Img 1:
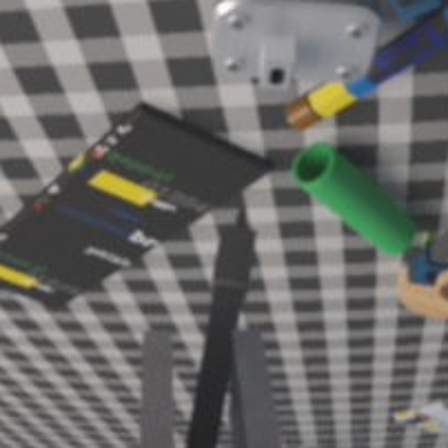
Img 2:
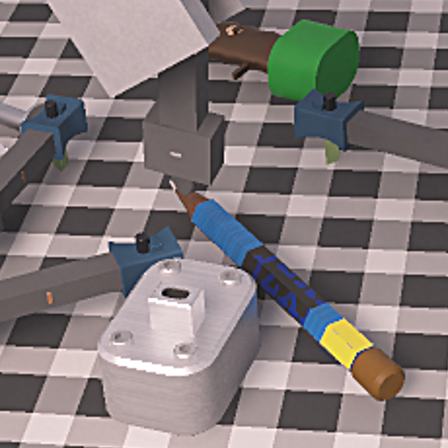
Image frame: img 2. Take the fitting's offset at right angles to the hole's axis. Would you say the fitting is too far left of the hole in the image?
No

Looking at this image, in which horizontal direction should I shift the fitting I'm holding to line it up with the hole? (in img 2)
To the left.

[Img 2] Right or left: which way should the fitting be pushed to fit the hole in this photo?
It should be pushed to the left.

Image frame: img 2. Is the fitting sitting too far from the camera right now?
No

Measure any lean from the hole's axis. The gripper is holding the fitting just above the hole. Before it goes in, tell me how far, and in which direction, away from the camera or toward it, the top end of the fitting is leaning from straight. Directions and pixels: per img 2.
9 degrees, toward the camera

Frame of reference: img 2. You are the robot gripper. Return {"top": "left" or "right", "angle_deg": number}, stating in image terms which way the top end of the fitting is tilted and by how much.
{"top": "right", "angle_deg": 4}
